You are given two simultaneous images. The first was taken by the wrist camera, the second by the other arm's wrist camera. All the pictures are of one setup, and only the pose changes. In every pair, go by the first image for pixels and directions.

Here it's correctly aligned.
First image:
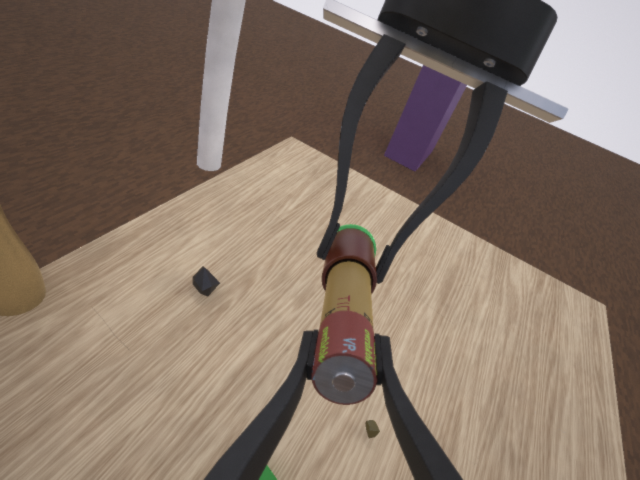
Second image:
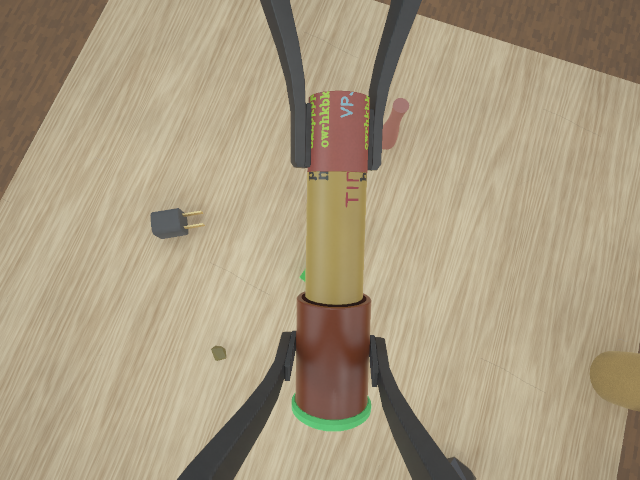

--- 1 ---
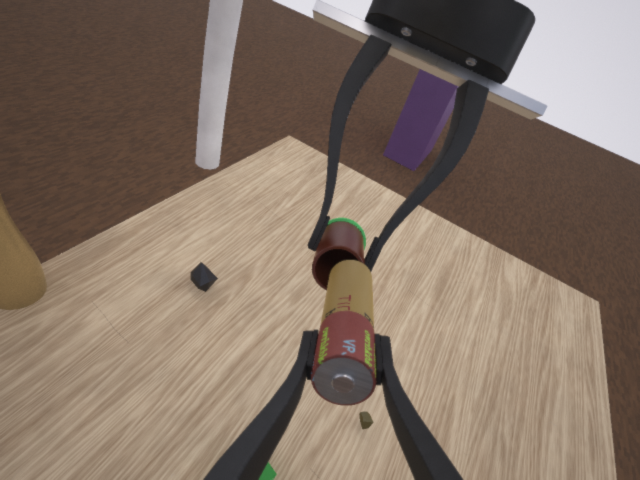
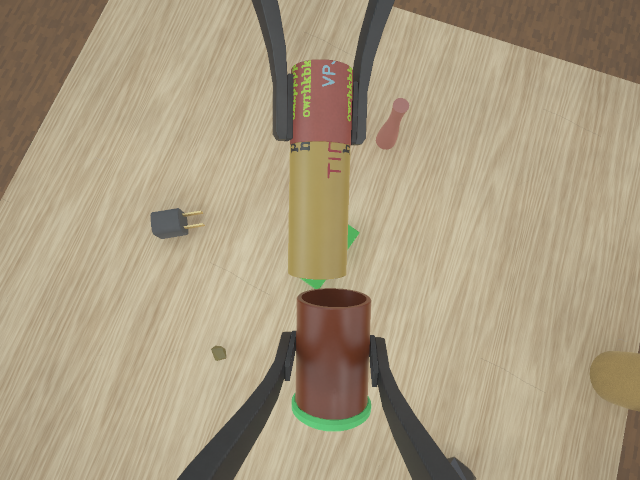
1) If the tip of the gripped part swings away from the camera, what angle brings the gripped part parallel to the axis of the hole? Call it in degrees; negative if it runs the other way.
1

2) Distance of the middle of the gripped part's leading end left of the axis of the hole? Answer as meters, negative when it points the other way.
-0.007

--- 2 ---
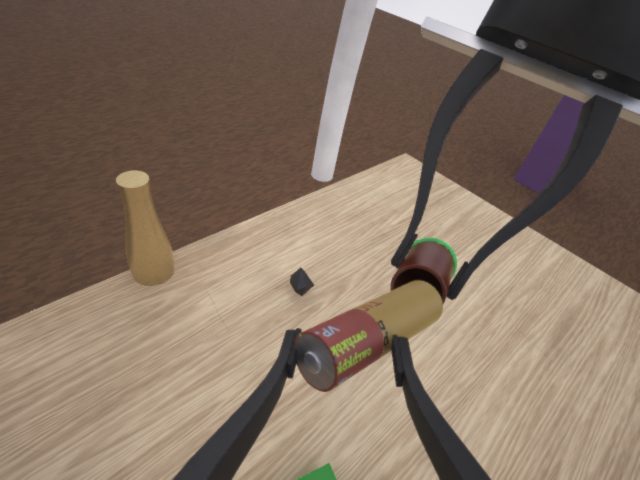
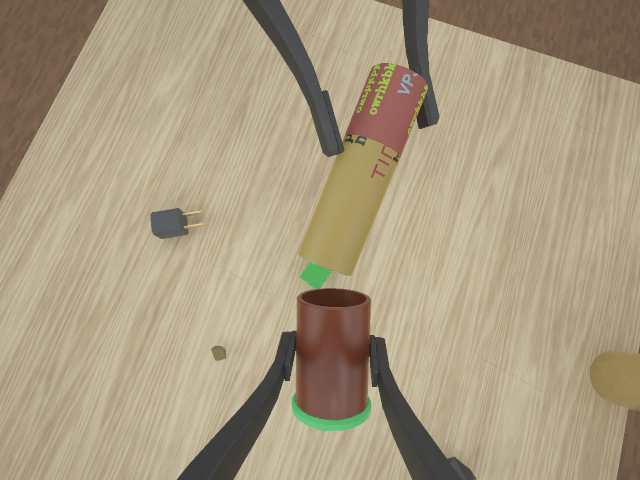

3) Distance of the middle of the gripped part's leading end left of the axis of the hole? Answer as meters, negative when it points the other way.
-0.004

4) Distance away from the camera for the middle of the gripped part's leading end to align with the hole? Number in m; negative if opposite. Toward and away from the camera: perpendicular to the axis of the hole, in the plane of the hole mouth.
0.001
